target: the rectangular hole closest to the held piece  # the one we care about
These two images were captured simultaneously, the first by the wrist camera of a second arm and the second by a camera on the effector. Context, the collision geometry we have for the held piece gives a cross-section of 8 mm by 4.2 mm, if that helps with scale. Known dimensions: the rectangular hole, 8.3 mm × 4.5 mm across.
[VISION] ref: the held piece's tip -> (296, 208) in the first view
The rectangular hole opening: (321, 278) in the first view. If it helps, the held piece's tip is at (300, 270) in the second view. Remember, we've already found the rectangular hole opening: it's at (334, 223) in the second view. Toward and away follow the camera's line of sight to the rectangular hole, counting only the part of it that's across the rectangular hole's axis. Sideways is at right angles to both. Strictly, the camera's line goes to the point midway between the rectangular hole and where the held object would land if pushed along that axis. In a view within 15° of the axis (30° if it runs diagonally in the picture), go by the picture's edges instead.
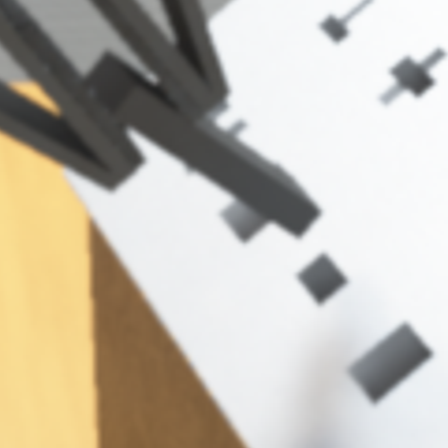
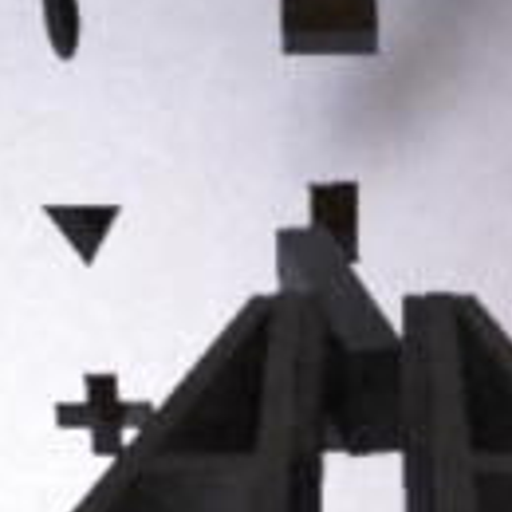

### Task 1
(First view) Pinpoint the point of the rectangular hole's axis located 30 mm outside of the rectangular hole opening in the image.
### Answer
(165, 91)
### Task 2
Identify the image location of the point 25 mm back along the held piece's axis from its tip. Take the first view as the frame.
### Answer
(138, 102)
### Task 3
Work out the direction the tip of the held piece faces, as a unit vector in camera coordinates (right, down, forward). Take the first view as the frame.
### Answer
[0.65, 0.35, 0.67]
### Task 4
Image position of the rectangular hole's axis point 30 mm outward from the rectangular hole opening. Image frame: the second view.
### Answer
(327, 401)
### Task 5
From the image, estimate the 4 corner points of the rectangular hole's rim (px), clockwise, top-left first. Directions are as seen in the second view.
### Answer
(307, 182), (358, 181), (359, 263), (310, 264)
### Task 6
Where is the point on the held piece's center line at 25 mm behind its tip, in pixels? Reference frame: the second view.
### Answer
(363, 378)
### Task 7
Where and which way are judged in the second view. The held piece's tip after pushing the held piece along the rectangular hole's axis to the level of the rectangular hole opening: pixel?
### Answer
(303, 224)
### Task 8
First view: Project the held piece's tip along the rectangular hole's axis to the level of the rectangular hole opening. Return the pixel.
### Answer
(340, 262)
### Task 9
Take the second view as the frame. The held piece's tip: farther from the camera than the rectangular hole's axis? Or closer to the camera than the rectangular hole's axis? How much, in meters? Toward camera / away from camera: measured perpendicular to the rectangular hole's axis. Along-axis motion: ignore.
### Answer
farther, 0.0003 m
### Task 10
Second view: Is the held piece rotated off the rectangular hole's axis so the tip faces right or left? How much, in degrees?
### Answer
left, 12°
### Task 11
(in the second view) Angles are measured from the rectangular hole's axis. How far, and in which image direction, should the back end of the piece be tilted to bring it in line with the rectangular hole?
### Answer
12° to the left
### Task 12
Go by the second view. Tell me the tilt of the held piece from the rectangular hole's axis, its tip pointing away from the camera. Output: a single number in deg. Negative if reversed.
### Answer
10
